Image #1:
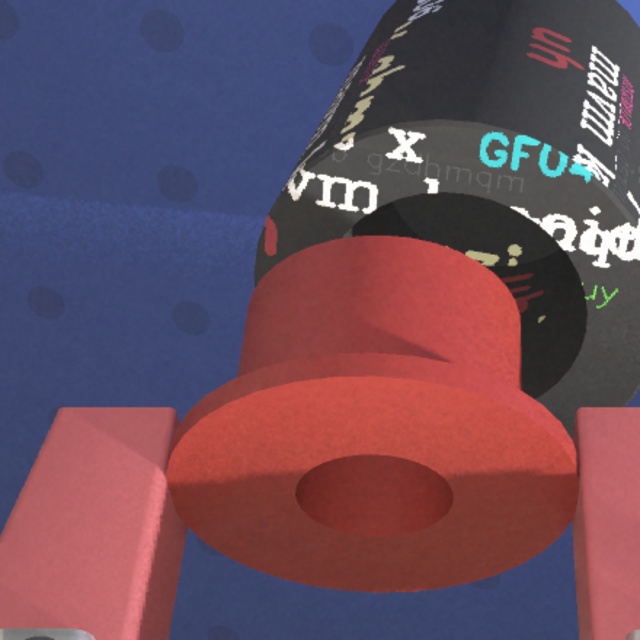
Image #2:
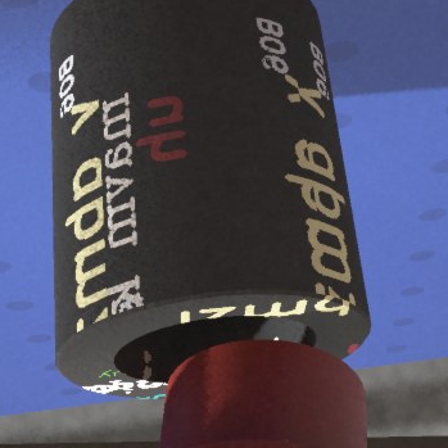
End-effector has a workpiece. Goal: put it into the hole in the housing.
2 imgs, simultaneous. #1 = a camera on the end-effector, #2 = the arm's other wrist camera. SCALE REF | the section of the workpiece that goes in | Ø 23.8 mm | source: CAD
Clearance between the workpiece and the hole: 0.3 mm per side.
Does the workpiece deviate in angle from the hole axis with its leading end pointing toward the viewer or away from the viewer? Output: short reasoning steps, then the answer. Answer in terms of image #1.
Leading end at [384, 327]
10 mm back along its center line: [378, 423]
If it were straight, that would be at [359, 396]
The difference has a component of 24.2 px away from the viewer
At about 9.54 px/mm, that's 24.2 / 9.54 = 2.5 mm
Its rear end leans asin(2.5 / 10) = 14° that way, so its leading end points toward the viewer
=> toward
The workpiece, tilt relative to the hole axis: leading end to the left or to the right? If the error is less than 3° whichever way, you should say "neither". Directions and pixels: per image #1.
left
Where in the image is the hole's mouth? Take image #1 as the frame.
[453, 309]
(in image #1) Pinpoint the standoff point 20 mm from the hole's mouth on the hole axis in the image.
[415, 451]
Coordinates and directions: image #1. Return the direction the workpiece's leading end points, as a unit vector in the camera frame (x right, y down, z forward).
[0.00, -0.73, 0.68]
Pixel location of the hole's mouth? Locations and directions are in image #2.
[216, 352]
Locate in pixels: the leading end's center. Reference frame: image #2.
[265, 398]
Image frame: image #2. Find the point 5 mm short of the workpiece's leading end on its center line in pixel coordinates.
[264, 436]
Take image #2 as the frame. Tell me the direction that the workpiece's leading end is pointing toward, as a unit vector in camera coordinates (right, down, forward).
[0.00, -0.66, 0.75]
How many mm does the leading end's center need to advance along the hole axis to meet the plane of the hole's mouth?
5.9 mm
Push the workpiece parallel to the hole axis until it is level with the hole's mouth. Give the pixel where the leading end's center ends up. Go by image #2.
[260, 350]
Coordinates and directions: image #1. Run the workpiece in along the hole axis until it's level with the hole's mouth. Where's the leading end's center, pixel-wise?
[397, 290]
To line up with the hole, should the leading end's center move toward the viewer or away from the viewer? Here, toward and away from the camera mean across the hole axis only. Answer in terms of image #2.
toward
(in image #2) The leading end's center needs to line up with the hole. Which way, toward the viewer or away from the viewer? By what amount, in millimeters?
1.4 mm toward
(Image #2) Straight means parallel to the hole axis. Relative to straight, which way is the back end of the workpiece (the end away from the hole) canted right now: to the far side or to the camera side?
Camera side
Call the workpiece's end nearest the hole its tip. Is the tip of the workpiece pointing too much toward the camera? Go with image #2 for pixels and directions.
No
